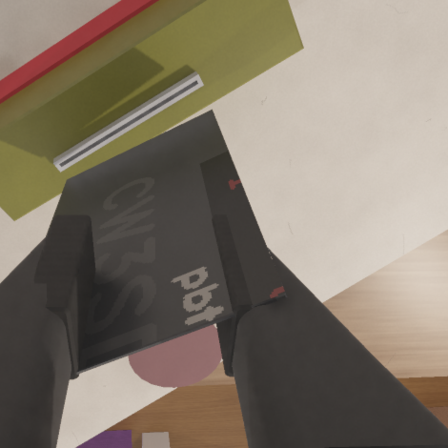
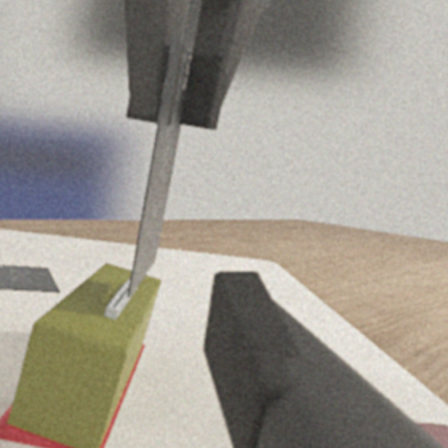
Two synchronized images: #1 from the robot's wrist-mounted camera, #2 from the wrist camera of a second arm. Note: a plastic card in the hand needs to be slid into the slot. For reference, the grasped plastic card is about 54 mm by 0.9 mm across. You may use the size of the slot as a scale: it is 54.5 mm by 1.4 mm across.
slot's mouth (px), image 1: (126, 125)
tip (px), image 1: (137, 146)
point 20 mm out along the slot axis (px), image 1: (132, 149)
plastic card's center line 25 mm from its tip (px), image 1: (134, 181)
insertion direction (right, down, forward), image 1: [-0.16, -0.55, 0.82]
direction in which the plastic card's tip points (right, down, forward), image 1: [-0.03, -0.53, 0.85]
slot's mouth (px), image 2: (125, 291)
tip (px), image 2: (142, 277)
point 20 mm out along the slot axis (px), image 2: (138, 244)
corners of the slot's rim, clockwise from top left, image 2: (132, 279), (135, 280), (115, 307), (112, 306)
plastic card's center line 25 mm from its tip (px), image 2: (154, 216)
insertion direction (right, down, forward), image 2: [-0.26, 0.94, 0.23]
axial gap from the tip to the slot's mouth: 7.8 mm
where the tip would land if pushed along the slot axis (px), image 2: (137, 295)
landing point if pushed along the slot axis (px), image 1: (134, 137)
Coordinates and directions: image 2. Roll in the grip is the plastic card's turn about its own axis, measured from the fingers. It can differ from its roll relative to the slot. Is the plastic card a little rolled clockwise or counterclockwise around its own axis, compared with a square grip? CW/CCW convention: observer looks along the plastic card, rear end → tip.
counterclockwise
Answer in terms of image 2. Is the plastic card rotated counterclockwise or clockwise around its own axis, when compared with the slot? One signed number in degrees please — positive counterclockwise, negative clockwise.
-3
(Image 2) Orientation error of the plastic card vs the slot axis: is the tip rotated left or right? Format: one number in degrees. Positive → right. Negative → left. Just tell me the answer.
6
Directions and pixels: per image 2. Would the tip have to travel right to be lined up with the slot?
no
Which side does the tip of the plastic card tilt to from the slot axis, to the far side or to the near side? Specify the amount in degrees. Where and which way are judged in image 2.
5 degrees to the far side
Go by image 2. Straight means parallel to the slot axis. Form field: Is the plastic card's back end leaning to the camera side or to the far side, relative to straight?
The back end leans 5° to the camera side.
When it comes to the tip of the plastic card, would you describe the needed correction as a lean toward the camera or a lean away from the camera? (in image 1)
Toward
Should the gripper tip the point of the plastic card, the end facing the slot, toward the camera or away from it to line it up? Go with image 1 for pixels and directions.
Toward the camera
